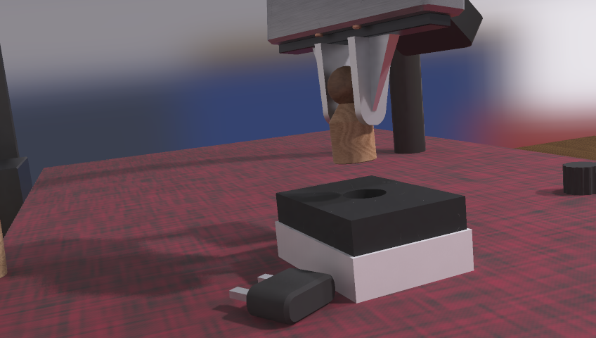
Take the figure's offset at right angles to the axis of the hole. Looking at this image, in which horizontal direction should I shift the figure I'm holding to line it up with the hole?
To the right.
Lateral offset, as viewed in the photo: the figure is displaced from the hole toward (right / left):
Left
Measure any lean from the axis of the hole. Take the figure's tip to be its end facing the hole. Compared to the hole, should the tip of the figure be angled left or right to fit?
Left.
